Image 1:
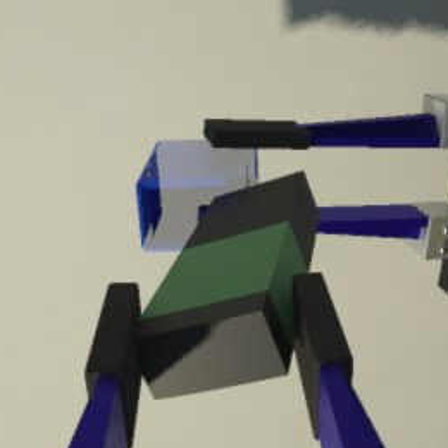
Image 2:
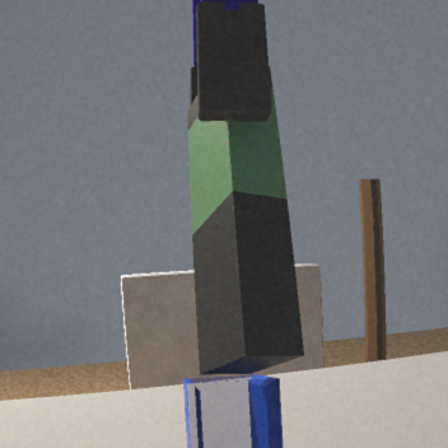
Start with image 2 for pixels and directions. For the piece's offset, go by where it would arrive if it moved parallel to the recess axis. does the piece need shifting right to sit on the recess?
no
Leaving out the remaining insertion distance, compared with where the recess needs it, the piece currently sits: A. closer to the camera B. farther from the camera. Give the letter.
A
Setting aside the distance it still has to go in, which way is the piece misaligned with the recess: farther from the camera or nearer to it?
Nearer
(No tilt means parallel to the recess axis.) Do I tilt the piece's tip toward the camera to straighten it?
No.
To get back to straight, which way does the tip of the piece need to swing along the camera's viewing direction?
Away from the camera
